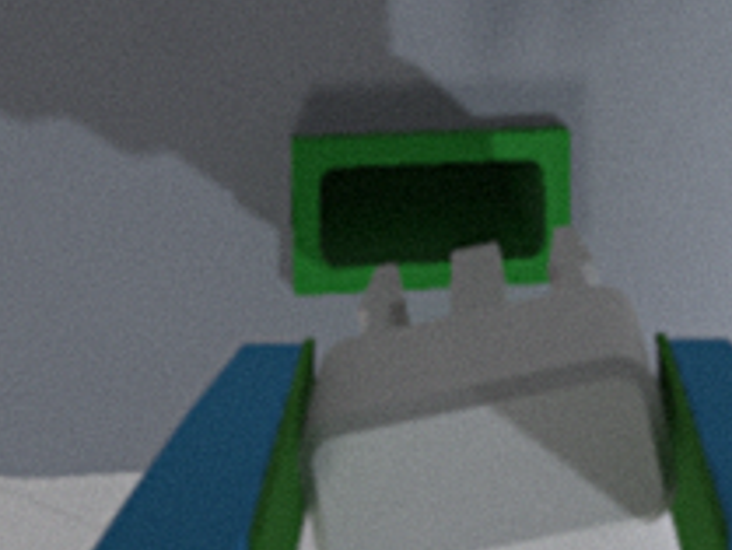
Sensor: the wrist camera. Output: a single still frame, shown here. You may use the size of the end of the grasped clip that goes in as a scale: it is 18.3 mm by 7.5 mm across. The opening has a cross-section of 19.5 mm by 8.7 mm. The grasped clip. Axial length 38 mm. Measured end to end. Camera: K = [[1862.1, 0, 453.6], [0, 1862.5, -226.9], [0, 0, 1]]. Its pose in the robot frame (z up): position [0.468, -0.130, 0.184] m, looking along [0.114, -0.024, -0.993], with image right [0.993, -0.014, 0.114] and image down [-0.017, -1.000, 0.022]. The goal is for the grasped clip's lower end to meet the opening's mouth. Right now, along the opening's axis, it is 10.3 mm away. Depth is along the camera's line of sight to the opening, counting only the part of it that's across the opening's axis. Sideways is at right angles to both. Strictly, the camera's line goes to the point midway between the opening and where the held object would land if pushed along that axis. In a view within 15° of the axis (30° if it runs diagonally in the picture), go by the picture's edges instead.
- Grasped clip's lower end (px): [484, 291]
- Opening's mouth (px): [433, 213]
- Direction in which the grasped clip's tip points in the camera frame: [0.01, -0.01, 1.00]
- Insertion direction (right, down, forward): [-0.11, -0.02, 0.99]
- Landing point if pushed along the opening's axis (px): [469, 255]
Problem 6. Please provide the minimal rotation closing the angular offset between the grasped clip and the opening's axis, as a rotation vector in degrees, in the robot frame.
[1, 7, 0]
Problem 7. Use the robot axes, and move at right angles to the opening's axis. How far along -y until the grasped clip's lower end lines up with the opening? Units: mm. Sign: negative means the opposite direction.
-3.8
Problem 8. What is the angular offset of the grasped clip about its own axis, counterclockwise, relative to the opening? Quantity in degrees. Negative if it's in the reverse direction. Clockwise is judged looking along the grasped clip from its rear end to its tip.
12
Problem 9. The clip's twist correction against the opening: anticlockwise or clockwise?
The twist correction is clockwise.
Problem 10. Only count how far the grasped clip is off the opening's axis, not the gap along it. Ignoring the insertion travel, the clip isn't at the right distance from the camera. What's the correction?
Bring it closer to the camera.
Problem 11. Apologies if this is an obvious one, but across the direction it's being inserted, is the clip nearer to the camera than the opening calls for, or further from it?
further
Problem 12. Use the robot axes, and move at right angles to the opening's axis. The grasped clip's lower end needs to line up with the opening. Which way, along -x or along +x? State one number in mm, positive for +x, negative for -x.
-3.0
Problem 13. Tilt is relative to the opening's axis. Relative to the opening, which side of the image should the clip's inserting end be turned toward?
Left
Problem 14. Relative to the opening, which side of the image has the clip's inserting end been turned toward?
Right
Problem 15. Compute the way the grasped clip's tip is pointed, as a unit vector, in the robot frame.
[0.13, -0.01, -0.99]
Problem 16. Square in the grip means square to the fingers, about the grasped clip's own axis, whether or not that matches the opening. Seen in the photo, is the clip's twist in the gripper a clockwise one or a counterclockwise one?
It's a counterclockwise twist.
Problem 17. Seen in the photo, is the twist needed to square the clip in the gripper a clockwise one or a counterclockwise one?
It's a clockwise twist.
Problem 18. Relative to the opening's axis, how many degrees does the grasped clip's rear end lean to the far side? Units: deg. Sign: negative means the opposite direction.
-3
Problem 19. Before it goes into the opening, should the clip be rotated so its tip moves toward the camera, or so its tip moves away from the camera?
It should be rotated so its tip moves toward the camera.
